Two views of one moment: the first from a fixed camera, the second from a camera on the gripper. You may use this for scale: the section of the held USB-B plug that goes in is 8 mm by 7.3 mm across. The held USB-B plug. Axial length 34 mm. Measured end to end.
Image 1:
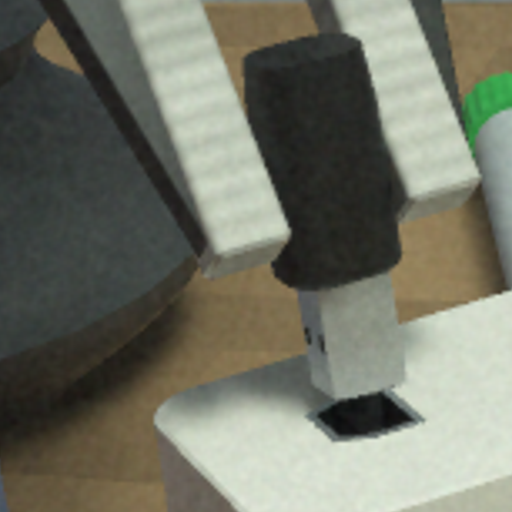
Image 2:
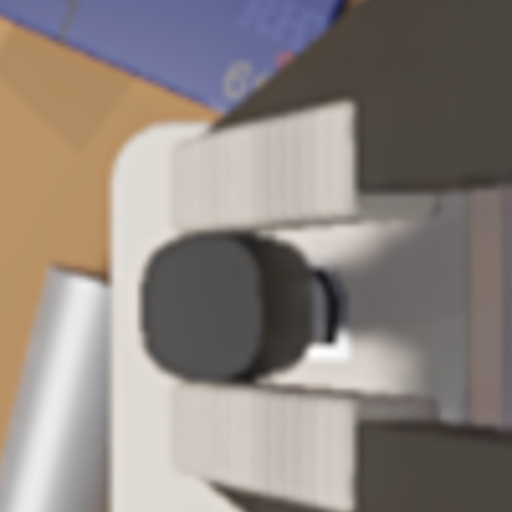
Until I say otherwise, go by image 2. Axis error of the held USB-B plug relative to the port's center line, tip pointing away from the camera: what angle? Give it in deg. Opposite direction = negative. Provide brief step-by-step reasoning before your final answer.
If it were straight, the held USB-B plug would be seen about 18° from end-on
It's seen about 11° from end-on
Its back end leans 18 - 11 = 7° towards the camera, so its tip points away from the camera
=> 7
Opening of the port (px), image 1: [362, 415]
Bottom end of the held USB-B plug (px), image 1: [357, 384]
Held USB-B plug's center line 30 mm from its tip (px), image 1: [308, 92]
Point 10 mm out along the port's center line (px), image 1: [351, 325]
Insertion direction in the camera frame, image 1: [0.12, 0.88, 0.46]
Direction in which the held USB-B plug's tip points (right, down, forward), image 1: [0.16, 0.92, 0.35]
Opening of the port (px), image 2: [295, 306]
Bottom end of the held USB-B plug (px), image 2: [283, 305]
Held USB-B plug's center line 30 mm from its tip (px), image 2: [211, 307]
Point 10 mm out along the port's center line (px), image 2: [260, 306]
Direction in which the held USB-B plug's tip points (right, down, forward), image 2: [0.23, -0.01, 0.97]
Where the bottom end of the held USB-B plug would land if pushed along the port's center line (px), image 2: [295, 305]
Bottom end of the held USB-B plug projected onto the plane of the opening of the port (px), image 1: [361, 416]
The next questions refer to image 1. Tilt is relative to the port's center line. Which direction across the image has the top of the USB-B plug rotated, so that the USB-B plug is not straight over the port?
Left
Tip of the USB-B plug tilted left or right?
Right
